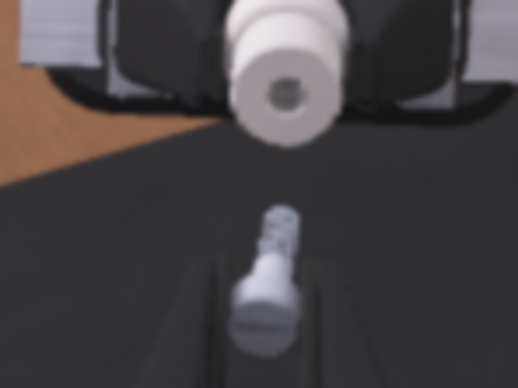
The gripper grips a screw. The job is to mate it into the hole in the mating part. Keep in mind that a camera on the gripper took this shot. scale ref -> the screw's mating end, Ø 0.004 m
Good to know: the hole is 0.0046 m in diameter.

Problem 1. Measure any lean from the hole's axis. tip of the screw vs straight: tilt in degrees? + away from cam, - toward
-6°
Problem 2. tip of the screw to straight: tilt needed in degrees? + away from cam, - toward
+6°
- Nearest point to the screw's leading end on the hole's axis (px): [285, 185]
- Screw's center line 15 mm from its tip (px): [267, 299]
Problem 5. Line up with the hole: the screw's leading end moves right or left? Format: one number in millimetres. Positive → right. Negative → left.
0.3
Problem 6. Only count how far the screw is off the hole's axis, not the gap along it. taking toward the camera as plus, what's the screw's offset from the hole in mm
-4.4 mm
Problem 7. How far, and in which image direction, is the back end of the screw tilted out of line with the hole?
5° to the left
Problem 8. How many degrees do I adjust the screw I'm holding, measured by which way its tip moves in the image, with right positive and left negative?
-5°
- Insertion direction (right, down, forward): [0.02, -0.38, 0.92]
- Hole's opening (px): [286, 96]
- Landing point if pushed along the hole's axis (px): [283, 129]
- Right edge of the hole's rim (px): [304, 97]
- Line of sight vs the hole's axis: 22 degrees
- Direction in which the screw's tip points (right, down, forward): [0.12, -0.48, 0.87]
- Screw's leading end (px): [282, 221]
